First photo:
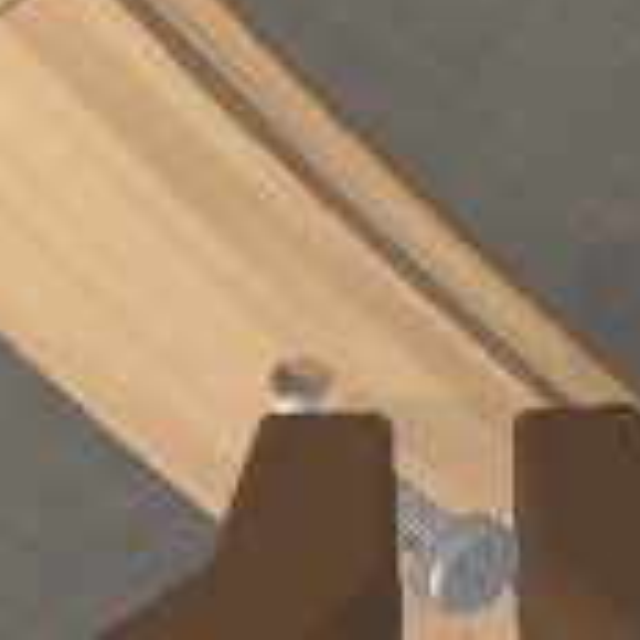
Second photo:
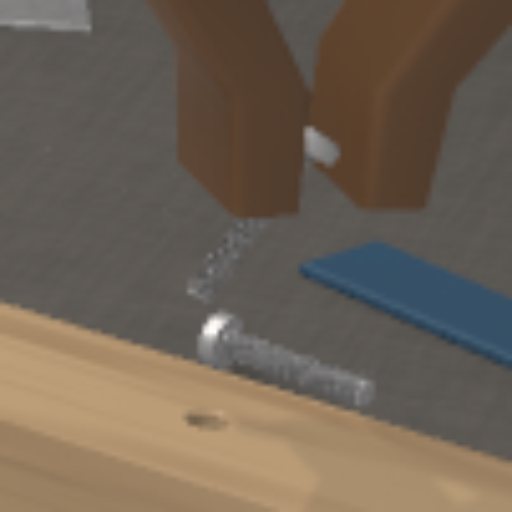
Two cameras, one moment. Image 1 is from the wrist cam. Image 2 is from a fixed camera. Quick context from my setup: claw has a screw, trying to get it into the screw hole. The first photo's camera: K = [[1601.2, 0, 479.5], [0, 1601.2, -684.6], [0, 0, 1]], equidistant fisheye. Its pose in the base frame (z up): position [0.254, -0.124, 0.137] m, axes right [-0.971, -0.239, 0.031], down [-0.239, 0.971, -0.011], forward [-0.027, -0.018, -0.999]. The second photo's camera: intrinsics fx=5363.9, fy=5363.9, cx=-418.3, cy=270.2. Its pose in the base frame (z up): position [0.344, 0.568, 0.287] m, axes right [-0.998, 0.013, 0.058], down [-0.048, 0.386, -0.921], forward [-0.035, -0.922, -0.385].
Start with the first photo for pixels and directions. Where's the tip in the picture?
(287, 412)
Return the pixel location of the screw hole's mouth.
(304, 384)
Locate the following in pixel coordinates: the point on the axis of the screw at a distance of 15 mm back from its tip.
(395, 506)
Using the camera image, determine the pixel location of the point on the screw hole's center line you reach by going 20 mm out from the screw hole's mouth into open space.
(288, 531)
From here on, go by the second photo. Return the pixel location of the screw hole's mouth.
(209, 419)
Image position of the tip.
(198, 296)
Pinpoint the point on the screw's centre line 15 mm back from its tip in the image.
(269, 197)
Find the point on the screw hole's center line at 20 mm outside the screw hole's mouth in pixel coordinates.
(225, 269)
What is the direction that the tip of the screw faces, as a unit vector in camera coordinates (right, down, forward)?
[-0.58, 0.81, 0.12]
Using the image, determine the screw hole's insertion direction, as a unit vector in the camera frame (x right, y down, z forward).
[-0.06, 0.92, 0.38]
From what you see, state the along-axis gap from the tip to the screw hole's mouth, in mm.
13.4
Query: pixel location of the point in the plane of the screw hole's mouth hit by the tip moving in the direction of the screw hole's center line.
(187, 395)
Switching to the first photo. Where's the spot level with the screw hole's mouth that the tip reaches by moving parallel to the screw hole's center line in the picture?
(299, 319)
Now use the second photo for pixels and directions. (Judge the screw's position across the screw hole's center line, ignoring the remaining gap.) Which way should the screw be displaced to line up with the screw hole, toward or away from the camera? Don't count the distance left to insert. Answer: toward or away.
toward
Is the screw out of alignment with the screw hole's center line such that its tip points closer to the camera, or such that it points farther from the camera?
closer
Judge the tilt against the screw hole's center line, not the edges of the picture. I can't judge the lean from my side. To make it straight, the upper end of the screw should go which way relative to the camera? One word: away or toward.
toward
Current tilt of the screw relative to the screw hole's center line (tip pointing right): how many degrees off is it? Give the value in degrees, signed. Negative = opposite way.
-29
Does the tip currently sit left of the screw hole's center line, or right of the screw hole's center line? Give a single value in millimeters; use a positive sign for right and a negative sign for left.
-3.0
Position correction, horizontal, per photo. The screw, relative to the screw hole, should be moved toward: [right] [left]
Right
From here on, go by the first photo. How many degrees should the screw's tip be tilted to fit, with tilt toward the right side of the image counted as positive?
33°
